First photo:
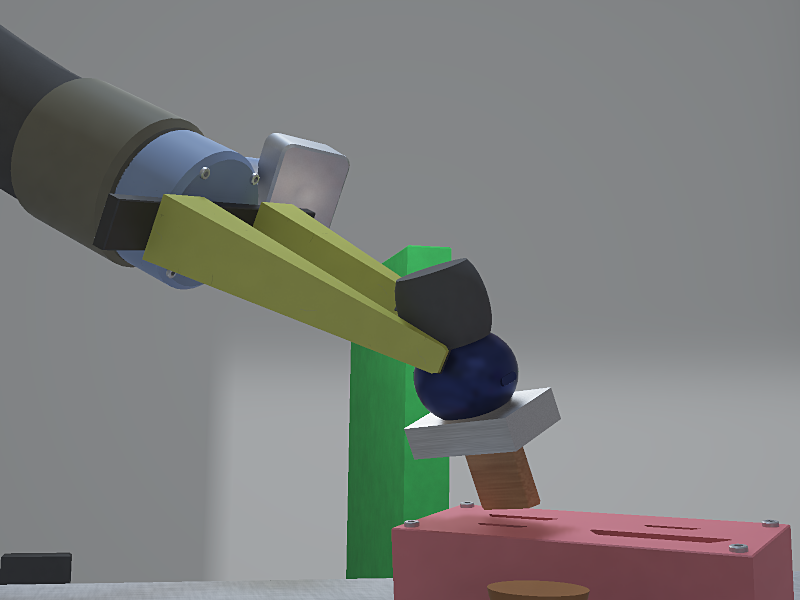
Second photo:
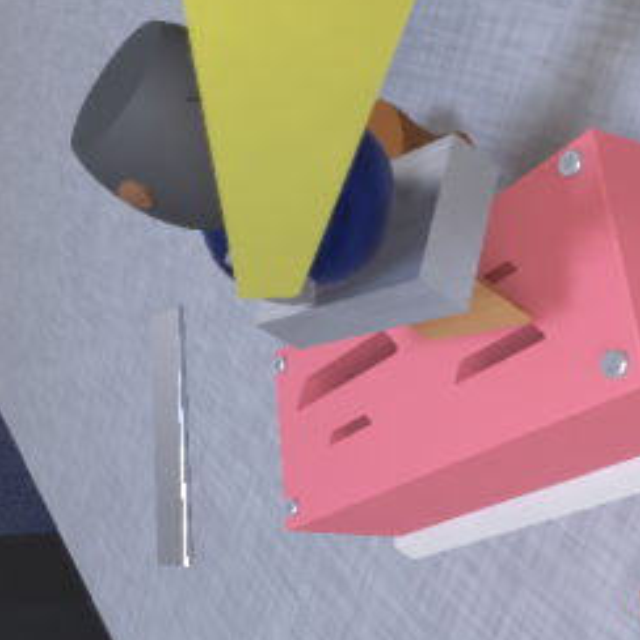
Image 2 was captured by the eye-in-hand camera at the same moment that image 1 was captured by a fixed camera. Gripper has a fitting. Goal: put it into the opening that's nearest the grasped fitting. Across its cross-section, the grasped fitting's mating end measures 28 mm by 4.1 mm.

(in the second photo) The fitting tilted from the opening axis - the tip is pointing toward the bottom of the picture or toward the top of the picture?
down

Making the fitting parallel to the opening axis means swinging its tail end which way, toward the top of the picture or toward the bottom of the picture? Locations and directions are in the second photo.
down

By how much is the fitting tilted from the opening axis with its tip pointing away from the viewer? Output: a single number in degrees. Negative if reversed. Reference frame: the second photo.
1

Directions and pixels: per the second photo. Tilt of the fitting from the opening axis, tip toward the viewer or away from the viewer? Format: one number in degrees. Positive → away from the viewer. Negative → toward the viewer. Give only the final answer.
1

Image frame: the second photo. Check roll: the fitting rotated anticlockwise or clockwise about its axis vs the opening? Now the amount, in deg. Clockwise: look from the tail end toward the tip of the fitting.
11 degrees clockwise

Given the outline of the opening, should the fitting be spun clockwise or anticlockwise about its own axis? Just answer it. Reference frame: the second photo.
anticlockwise

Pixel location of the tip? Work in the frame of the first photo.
(508, 507)

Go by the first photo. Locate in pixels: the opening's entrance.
(520, 517)

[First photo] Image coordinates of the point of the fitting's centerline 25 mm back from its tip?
(488, 445)

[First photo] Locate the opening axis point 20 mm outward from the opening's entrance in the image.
(518, 464)

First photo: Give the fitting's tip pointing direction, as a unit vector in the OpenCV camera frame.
[0.31, 0.94, 0.11]

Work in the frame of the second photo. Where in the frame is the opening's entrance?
(495, 352)

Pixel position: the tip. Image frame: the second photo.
(483, 323)

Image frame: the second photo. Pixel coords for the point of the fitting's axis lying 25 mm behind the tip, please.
(400, 270)

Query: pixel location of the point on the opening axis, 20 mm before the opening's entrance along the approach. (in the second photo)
(421, 340)

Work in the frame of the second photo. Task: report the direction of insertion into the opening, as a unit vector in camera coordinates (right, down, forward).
[0.89, 0.13, 0.43]

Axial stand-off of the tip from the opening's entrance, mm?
4.6 mm

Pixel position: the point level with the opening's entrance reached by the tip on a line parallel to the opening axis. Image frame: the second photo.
(499, 326)

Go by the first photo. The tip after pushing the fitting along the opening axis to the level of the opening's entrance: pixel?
(509, 519)

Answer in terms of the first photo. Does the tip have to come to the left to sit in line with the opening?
no

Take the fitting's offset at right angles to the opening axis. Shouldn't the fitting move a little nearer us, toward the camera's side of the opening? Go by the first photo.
No

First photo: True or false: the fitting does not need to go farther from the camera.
False
